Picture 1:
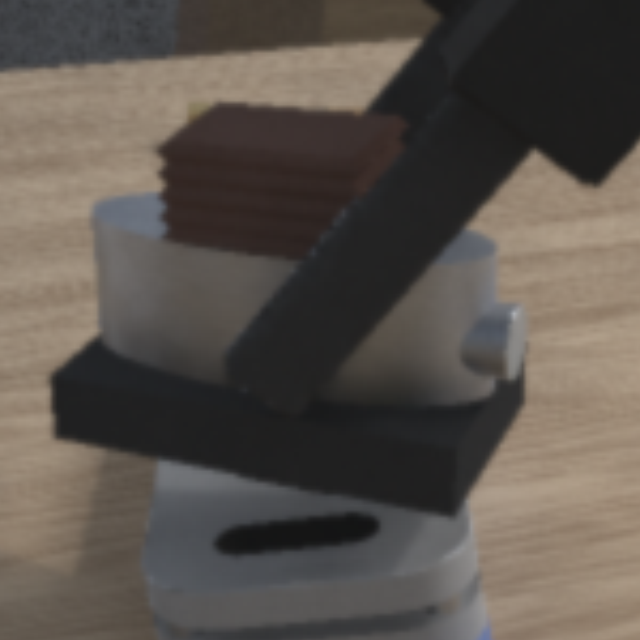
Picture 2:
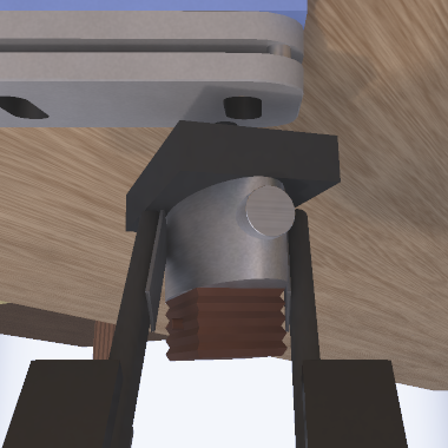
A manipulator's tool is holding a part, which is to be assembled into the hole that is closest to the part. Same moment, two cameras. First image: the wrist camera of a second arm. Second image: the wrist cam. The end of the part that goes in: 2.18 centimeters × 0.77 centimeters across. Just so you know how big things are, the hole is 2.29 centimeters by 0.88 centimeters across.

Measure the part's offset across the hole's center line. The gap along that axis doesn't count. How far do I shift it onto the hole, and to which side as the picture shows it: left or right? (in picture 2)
5.9 mm to the right
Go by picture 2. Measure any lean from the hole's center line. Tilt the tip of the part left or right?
Right
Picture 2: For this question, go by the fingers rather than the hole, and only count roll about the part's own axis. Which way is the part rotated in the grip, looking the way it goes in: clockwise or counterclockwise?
clockwise
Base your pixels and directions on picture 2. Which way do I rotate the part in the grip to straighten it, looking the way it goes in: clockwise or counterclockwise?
counterclockwise
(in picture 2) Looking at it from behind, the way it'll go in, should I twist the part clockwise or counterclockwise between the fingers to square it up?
counterclockwise
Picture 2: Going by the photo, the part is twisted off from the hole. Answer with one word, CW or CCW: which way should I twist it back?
CCW
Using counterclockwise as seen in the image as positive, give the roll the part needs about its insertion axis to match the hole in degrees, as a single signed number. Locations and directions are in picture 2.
21
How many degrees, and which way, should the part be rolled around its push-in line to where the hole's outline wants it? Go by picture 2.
21° counterclockwise.
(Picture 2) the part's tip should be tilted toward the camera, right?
yes
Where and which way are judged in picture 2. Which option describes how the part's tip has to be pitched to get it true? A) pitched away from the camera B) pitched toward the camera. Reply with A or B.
B
